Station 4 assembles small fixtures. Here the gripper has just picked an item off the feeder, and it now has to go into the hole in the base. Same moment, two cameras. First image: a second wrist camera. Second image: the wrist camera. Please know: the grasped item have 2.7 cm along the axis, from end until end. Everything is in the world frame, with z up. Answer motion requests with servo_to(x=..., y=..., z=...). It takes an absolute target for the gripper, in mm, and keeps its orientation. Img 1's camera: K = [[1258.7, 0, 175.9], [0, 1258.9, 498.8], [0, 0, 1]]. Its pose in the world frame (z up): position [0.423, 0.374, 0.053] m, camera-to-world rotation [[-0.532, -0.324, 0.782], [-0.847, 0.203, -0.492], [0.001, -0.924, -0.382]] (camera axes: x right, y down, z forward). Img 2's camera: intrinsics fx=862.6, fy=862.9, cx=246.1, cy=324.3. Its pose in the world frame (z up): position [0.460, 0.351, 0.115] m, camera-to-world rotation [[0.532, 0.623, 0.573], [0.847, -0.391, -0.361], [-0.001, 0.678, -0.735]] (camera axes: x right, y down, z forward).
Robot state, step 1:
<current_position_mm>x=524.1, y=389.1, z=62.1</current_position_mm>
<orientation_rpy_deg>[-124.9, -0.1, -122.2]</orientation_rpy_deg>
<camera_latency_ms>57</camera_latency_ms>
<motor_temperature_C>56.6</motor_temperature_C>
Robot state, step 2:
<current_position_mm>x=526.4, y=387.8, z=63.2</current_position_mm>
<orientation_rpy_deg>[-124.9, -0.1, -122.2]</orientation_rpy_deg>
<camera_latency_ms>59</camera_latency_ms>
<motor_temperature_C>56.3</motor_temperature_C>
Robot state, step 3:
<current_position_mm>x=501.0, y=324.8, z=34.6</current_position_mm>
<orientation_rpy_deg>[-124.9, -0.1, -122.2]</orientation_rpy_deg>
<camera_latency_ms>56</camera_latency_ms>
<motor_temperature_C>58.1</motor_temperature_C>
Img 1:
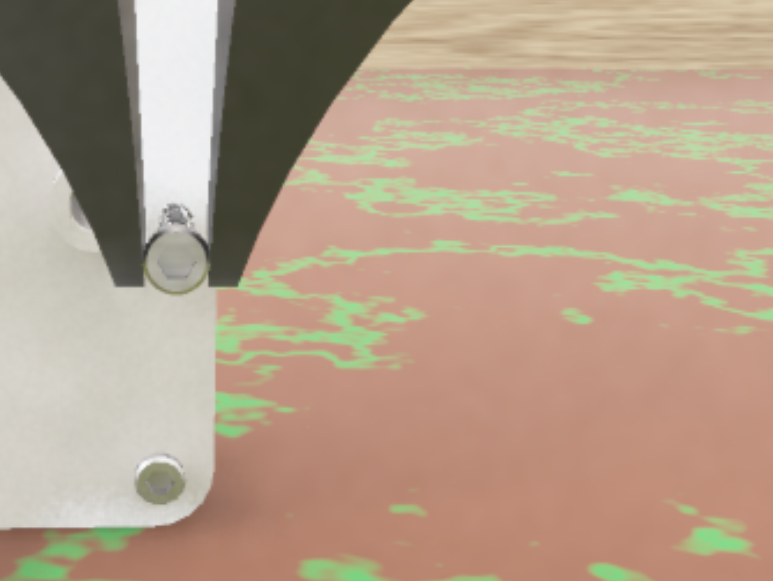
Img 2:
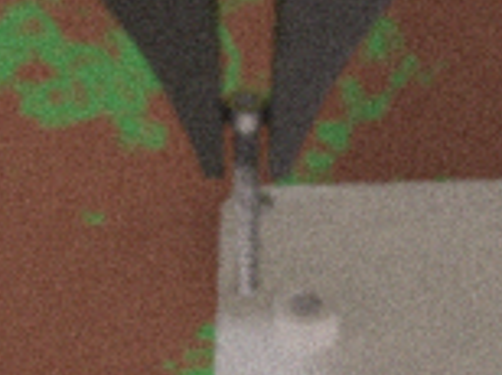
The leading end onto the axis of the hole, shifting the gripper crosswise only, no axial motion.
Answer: servo_to(x=504.6, y=331.1, z=35.4)
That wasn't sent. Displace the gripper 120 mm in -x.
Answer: servo_to(x=381.0, y=324.8, z=34.6)
